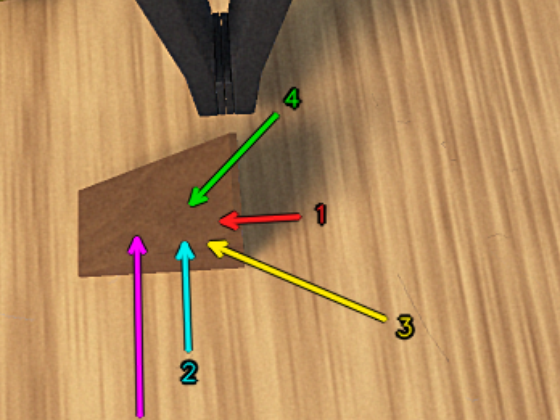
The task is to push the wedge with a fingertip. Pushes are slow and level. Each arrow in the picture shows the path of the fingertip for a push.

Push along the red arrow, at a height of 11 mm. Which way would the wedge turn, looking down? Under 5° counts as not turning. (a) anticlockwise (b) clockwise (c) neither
c
